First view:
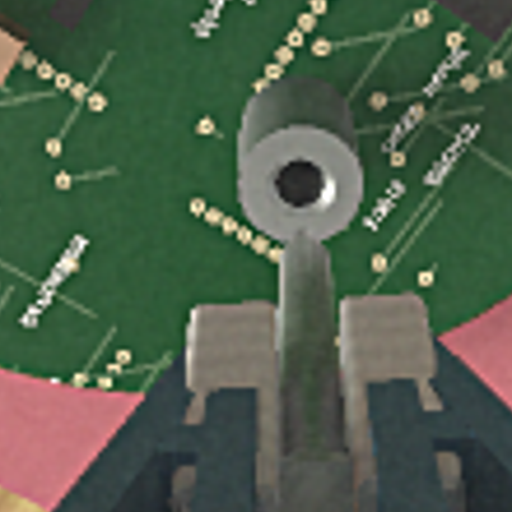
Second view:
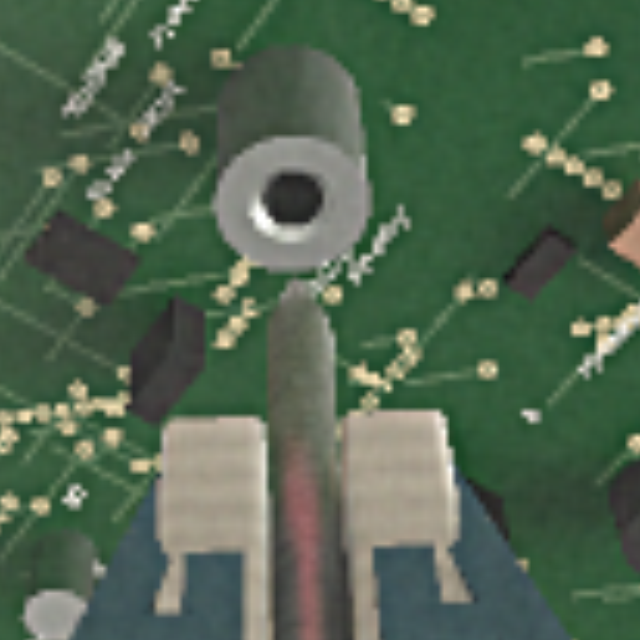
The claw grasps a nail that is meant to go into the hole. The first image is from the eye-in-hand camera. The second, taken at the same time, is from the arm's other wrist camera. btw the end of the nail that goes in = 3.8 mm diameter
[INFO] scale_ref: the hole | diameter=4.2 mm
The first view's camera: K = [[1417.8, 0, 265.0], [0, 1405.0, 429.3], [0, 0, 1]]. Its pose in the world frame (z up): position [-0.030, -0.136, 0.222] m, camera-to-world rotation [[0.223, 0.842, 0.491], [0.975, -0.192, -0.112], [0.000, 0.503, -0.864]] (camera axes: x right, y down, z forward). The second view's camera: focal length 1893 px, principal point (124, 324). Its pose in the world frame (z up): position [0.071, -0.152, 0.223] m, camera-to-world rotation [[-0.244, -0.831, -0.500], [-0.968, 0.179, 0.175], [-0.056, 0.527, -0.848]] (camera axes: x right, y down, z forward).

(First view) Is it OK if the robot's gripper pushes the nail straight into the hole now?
Yes. It's lined up and straight, so slide it straight in.
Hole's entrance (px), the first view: (300, 186)
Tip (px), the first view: (302, 232)
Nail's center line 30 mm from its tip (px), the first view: (313, 428)
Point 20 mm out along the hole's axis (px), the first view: (306, 286)
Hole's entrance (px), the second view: (292, 205)
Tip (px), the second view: (296, 281)
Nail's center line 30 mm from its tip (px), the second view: (310, 590)
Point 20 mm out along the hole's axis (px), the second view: (299, 368)
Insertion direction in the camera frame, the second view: [0.06, -0.53, 0.85]
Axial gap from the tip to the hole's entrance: 10 mm
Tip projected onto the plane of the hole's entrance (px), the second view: (293, 205)
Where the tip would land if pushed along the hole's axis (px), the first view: (300, 186)
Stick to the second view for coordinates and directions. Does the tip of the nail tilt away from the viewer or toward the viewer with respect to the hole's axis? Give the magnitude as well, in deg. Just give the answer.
0 deg
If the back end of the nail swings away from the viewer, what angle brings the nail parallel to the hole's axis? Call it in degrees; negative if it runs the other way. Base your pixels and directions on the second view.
0
